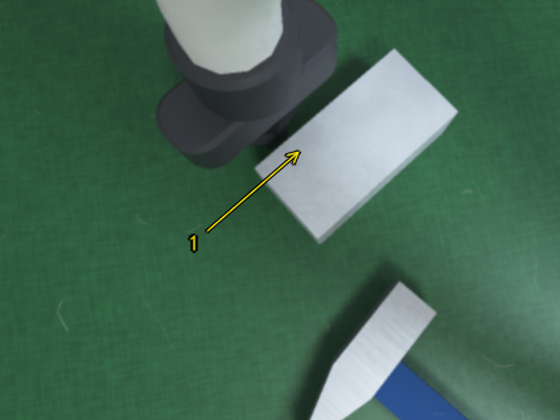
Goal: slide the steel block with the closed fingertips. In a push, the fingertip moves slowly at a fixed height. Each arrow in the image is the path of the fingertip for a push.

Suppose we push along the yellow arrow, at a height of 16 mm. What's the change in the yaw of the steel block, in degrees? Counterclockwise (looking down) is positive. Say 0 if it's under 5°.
-15
